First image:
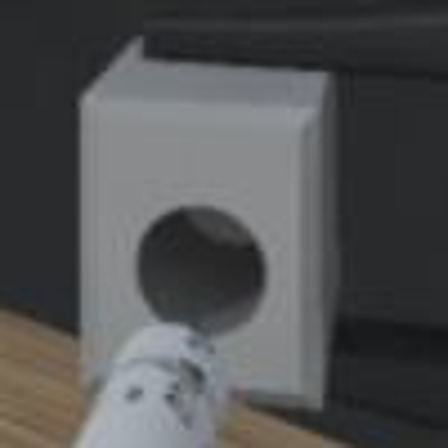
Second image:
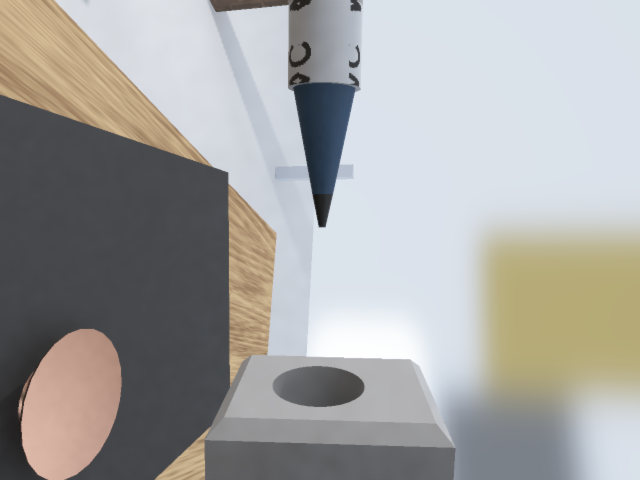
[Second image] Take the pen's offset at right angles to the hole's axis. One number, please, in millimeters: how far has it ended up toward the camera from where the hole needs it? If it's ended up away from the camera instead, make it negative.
+1.1 mm
